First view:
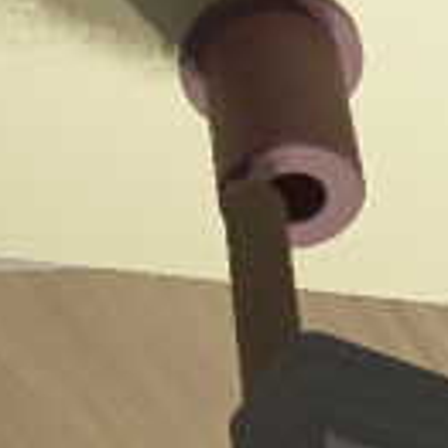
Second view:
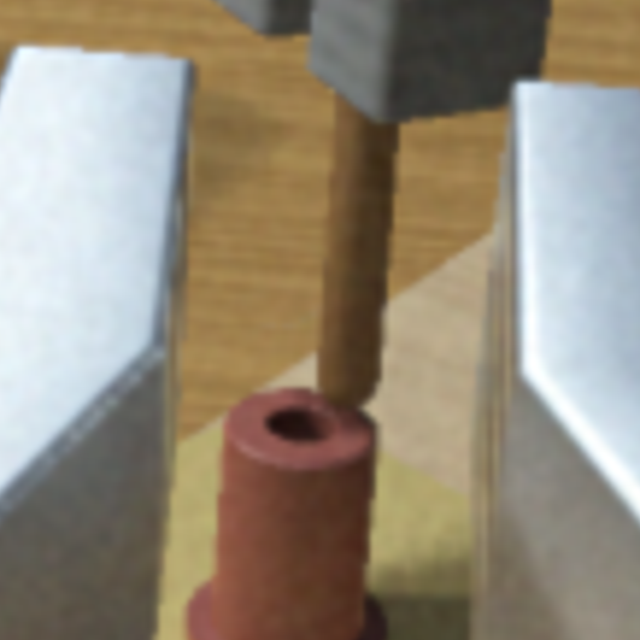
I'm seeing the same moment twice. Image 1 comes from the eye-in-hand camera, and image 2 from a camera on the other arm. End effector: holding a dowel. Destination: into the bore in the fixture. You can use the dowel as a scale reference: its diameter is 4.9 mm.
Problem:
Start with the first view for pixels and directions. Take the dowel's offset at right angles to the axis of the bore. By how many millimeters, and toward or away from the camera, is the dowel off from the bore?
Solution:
2 mm toward the camera.
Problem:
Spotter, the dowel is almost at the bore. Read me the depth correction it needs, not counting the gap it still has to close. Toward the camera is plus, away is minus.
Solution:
-2 mm
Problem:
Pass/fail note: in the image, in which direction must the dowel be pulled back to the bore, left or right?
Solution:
Right
